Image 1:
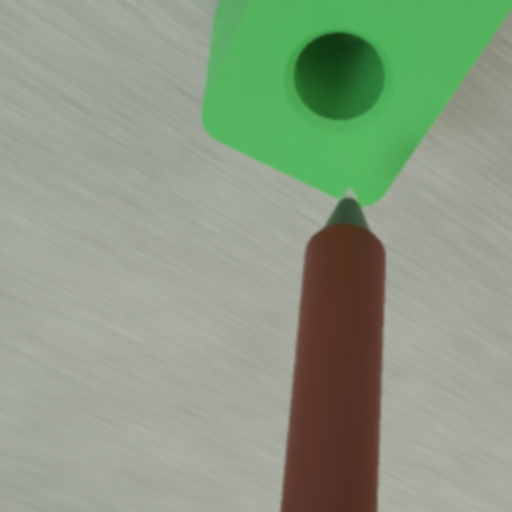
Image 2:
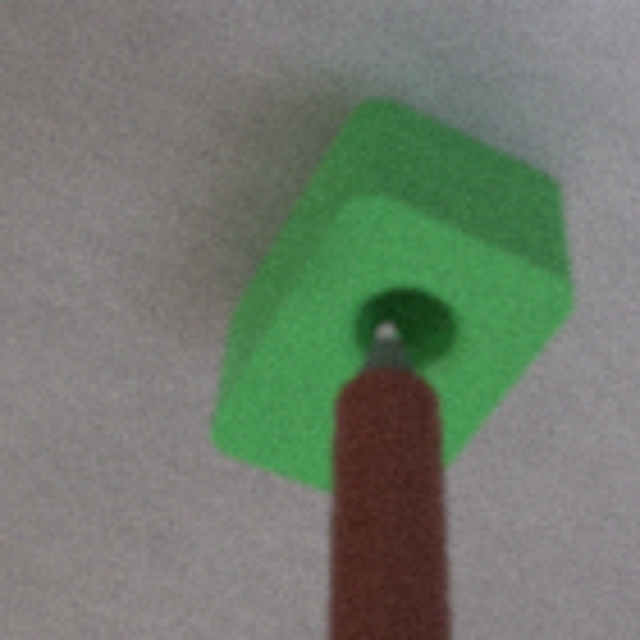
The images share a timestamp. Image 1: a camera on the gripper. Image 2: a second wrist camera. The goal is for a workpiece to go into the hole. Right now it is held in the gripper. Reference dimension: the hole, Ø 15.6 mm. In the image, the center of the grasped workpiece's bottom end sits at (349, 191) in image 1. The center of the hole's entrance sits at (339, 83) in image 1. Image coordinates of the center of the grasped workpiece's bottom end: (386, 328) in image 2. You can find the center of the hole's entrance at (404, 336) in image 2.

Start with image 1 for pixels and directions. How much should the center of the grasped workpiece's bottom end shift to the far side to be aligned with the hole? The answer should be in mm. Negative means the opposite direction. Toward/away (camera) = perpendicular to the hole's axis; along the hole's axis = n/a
-11.3
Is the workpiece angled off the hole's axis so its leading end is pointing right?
yes
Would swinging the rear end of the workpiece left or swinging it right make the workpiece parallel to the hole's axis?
right
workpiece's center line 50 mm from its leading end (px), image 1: (335, 411)
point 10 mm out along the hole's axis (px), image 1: (338, 119)
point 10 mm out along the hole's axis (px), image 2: (402, 379)
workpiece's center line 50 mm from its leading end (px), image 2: (389, 606)
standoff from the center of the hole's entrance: 13.0 mm
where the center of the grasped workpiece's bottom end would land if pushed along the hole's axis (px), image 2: (389, 273)
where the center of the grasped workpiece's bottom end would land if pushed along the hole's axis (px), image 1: (350, 144)
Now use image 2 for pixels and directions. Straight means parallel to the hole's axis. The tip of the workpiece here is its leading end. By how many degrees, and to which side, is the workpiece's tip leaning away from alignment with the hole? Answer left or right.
2 degrees, left
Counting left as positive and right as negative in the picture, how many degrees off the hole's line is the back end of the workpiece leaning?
-2°
